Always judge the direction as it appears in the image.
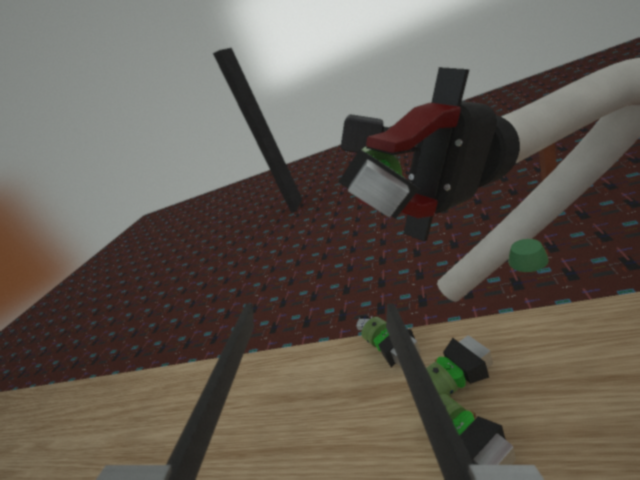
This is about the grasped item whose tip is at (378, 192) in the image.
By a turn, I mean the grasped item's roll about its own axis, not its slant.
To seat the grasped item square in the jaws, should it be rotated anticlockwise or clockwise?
Anticlockwise
